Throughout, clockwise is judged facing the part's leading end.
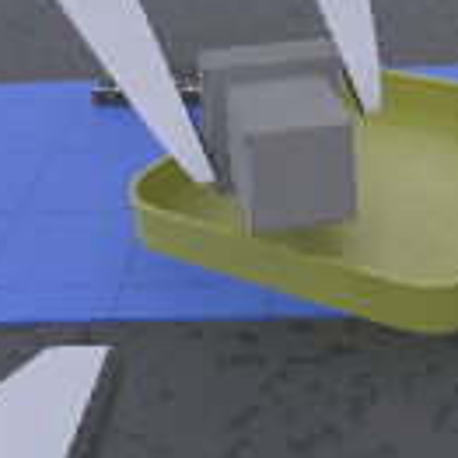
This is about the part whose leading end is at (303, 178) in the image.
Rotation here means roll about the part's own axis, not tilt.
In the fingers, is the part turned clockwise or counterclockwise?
Clockwise
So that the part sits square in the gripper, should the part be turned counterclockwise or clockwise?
Counterclockwise
